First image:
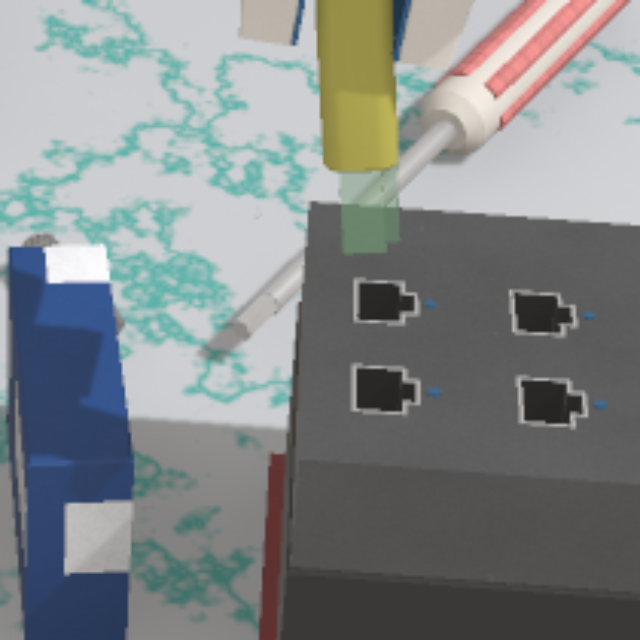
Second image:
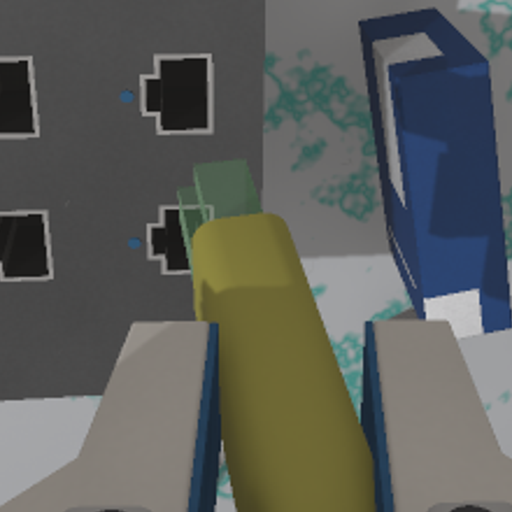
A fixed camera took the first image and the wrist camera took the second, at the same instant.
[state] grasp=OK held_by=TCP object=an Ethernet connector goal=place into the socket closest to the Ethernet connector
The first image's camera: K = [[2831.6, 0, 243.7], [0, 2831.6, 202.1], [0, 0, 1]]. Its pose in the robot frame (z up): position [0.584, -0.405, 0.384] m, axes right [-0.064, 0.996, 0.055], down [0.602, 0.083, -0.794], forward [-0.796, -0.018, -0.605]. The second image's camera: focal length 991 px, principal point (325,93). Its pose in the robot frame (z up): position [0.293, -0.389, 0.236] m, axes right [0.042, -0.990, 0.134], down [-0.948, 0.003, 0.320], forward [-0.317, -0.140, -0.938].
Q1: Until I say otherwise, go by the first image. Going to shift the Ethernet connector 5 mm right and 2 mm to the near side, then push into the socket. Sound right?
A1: No. Swing the Ethernet connector's tail end 7° right, pivoting on its tip. Then make that move, and slide it straight in.
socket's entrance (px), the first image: (379,389)
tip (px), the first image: (364,236)
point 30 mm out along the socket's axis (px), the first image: (396,225)
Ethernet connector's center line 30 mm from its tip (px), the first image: (356,60)
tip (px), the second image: (220,197)
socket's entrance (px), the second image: (184,94)
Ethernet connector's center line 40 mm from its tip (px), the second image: (285,427)
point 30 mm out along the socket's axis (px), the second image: (184,201)
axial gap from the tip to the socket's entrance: 27 mm
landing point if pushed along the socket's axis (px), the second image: (214,104)
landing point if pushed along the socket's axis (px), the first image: (350,381)
